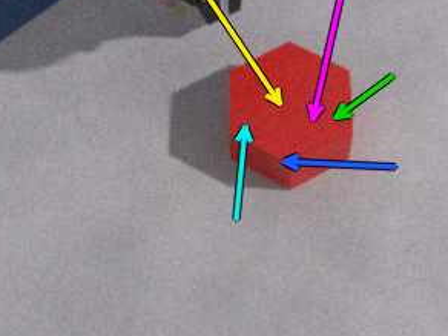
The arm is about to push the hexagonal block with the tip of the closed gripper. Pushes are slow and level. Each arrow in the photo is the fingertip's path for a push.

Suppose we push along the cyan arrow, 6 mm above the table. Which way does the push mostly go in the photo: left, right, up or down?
up

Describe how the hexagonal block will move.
It slides, and turns clockwise by about 25° (seen from above).
